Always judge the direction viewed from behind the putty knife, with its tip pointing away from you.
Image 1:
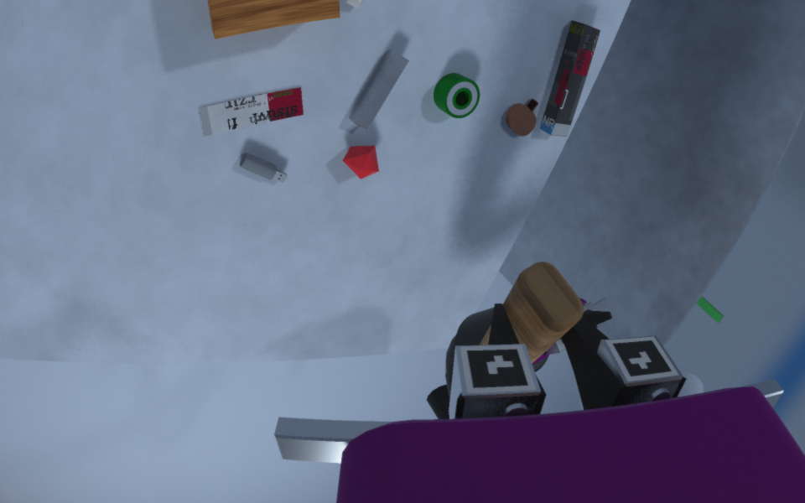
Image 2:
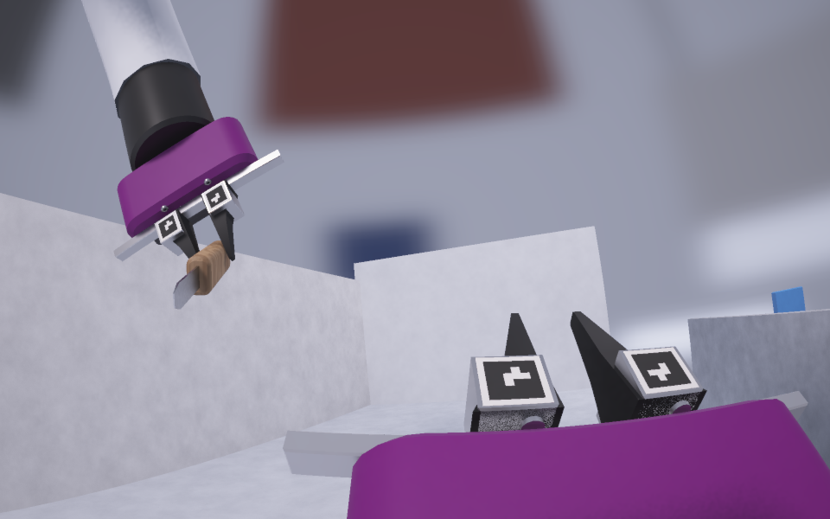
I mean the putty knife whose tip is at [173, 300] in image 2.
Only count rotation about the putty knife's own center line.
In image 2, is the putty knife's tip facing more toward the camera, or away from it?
Toward

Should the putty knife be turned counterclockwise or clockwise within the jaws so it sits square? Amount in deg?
31 degrees clockwise
